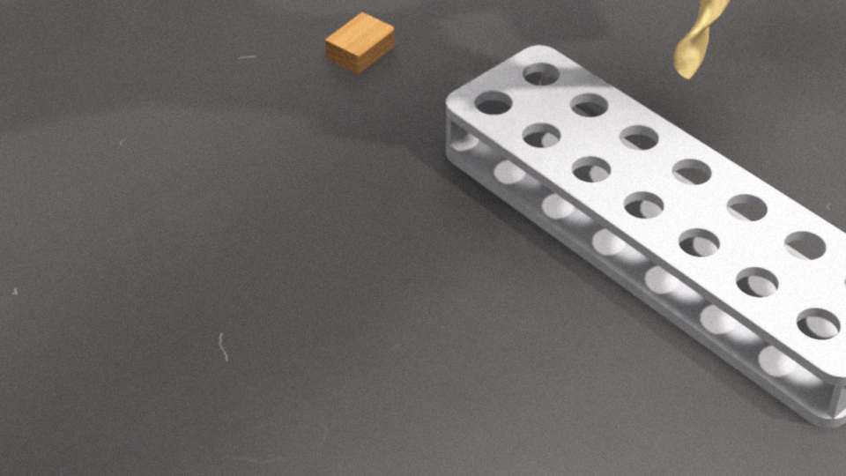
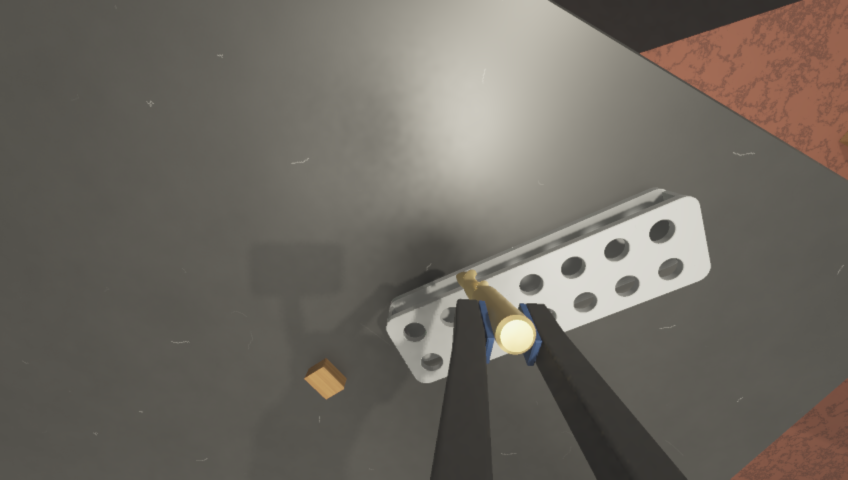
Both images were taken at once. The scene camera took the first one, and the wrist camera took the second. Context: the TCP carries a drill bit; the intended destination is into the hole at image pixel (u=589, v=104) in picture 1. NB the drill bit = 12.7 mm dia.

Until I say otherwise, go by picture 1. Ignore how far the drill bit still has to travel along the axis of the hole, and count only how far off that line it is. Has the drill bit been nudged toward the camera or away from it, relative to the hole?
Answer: Away from it
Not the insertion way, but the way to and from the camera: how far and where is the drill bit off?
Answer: 12 mm too far from the camera
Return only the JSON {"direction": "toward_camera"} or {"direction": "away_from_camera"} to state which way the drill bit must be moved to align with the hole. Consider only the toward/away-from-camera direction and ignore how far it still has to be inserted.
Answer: {"direction": "toward_camera"}
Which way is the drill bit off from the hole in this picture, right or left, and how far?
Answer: Right, 38 mm
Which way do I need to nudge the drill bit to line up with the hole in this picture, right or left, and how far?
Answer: Left, 38 mm
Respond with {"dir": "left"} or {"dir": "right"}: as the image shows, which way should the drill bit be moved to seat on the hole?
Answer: {"dir": "left"}
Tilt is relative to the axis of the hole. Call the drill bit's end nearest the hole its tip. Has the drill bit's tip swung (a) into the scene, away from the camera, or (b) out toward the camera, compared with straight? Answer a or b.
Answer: b
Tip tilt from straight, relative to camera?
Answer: 6° toward the camera.
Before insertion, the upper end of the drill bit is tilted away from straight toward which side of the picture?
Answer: Right
